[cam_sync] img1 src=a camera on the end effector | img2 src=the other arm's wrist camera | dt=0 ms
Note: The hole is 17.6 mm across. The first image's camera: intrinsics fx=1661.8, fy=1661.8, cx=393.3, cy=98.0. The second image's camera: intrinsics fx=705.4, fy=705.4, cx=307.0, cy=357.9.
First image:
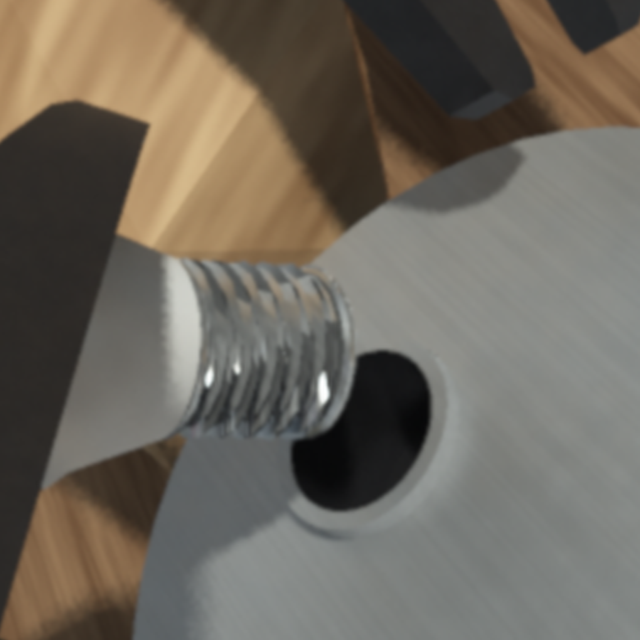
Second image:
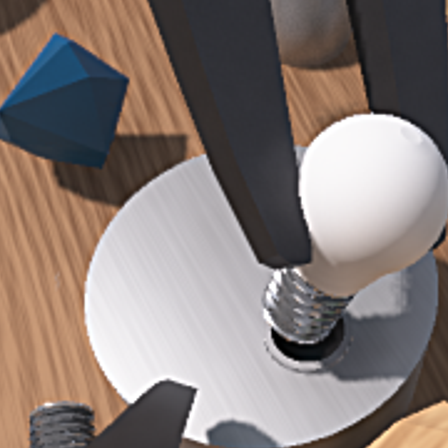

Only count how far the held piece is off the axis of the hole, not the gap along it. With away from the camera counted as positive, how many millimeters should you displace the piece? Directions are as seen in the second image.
2.2 mm
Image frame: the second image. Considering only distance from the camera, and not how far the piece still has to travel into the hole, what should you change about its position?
Move it farther from the camera
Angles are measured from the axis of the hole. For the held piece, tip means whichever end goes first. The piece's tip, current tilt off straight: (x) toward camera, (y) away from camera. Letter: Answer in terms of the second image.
x
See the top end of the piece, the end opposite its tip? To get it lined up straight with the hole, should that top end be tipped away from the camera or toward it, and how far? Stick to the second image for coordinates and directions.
Toward the camera, 11.7 degrees.
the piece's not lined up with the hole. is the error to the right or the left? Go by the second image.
to the left
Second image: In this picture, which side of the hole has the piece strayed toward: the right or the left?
It has strayed toward the left.
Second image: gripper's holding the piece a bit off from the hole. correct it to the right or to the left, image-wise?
to the right
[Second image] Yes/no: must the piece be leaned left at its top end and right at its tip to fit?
yes
